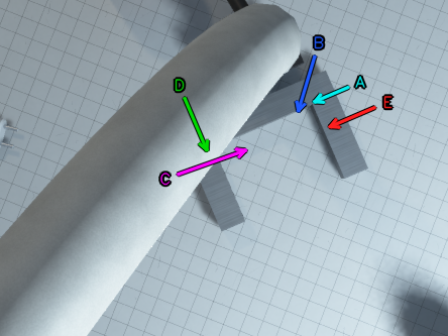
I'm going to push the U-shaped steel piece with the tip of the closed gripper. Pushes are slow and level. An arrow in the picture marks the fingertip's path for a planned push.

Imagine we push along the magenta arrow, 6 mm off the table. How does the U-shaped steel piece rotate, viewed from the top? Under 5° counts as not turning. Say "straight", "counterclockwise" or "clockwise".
straight

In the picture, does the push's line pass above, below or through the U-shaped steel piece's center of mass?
Through it

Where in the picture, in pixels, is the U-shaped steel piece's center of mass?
(267, 138)

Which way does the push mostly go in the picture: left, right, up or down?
right

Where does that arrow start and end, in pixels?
From (178, 174) to (245, 150)
